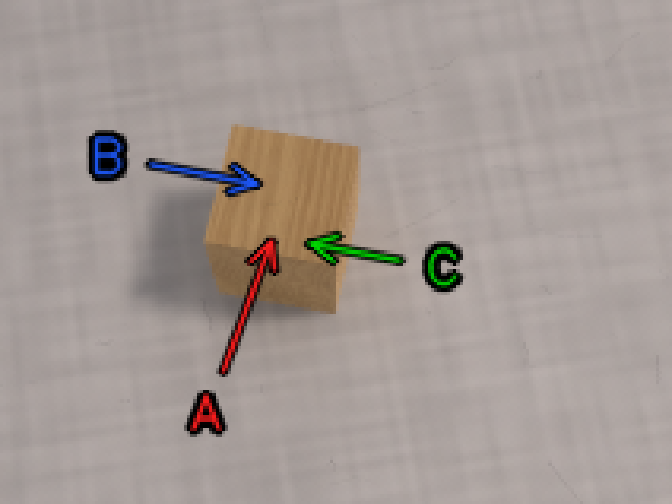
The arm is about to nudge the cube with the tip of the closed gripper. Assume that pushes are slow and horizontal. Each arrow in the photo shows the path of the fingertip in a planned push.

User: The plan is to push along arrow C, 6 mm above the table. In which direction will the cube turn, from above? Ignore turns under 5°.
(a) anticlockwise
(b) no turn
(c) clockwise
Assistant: b
